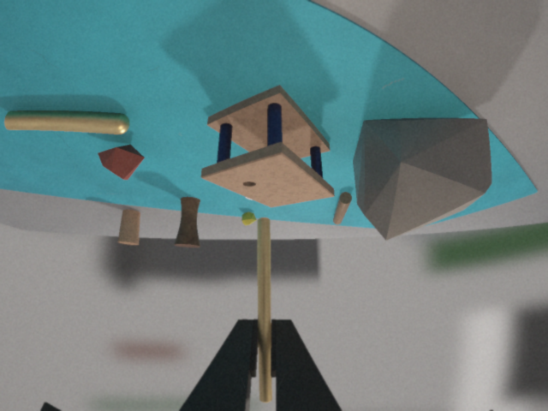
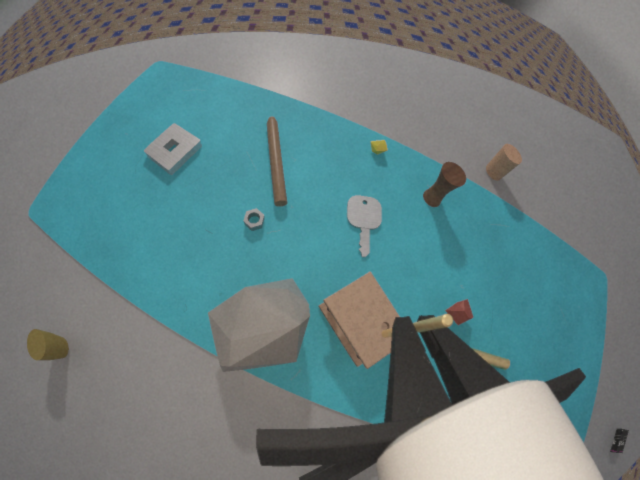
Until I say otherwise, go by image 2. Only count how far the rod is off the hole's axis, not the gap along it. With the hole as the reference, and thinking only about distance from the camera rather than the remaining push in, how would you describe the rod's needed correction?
Further from the camera
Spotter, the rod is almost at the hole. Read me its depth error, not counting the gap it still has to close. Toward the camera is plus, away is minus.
+6 mm
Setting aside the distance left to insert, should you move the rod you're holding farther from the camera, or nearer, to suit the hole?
Farther
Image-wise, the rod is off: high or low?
Low
